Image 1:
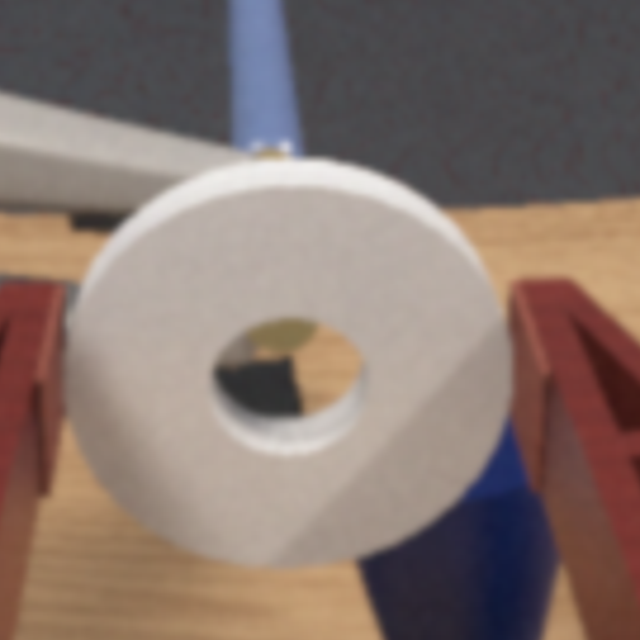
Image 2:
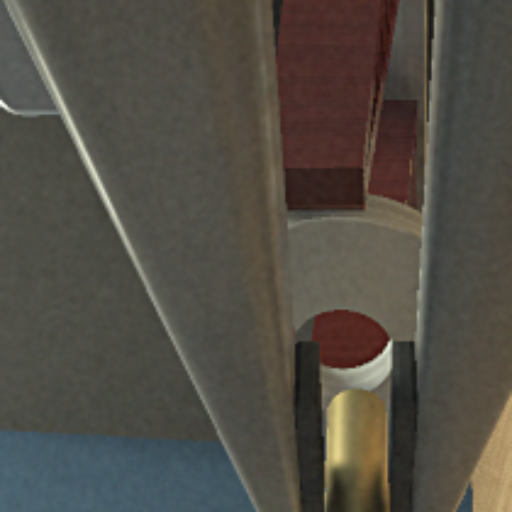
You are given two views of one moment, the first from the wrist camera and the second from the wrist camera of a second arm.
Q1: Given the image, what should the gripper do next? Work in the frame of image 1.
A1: It's lined up and straight, so push it straight on.
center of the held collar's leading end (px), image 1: (286, 355)
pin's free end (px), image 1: (281, 320)
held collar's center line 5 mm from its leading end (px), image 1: (288, 384)
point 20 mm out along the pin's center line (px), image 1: (290, 433)
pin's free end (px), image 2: (357, 413)
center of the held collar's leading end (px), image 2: (341, 355)
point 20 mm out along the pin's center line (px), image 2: (358, 306)
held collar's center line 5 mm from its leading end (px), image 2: (342, 329)
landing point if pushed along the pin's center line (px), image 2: (340, 413)
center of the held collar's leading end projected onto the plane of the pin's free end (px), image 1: (281, 301)
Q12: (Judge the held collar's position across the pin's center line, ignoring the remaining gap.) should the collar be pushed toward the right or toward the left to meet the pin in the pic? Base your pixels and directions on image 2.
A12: toward the right
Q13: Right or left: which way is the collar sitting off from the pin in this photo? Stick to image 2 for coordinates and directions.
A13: left
